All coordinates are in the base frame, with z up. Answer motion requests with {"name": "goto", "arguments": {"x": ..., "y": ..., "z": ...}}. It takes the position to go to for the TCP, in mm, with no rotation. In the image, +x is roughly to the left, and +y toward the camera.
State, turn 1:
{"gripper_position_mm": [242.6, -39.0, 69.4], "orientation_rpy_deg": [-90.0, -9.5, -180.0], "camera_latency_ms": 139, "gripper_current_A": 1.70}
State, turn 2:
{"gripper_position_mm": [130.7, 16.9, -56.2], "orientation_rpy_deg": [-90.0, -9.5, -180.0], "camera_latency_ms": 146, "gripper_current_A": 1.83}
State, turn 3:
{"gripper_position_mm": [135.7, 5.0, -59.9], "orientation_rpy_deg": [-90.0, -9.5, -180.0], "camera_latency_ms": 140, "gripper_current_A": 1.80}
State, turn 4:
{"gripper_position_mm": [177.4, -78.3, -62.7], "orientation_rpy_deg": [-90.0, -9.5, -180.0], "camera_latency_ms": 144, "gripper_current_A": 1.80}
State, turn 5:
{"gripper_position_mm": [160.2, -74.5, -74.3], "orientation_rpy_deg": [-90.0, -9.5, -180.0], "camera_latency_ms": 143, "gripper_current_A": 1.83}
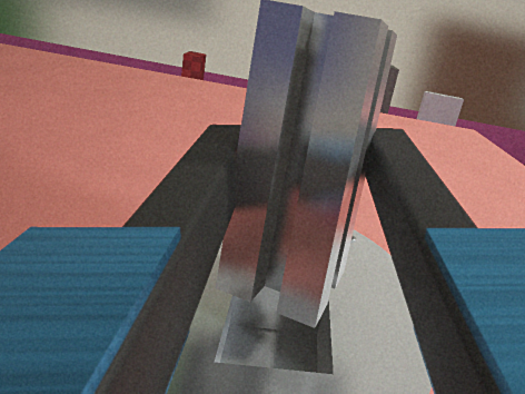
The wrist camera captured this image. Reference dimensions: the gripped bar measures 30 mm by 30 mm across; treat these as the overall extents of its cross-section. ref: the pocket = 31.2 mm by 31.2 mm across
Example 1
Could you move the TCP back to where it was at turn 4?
{"name": "goto", "arguments": {"x": 177.4, "y": -78.3, "z": -62.7}}
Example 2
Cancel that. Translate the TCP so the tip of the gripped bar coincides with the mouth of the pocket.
{"name": "goto", "arguments": {"x": 159.9, "y": -68.4, "z": -84.2}}
